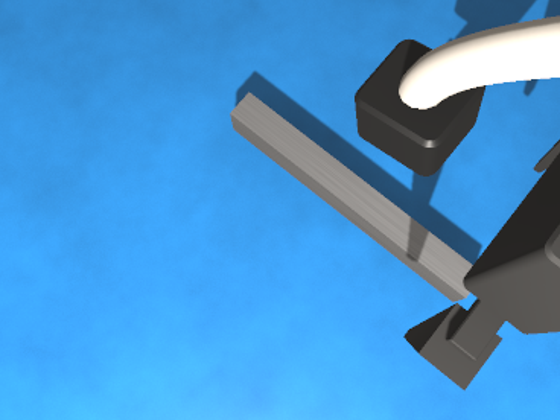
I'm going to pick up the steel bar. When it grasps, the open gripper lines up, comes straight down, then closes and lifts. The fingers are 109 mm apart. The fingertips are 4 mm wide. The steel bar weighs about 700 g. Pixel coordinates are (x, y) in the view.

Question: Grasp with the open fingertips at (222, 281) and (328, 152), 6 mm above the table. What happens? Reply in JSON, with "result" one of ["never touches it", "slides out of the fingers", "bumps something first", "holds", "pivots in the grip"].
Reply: {"result": "pivots in the grip"}
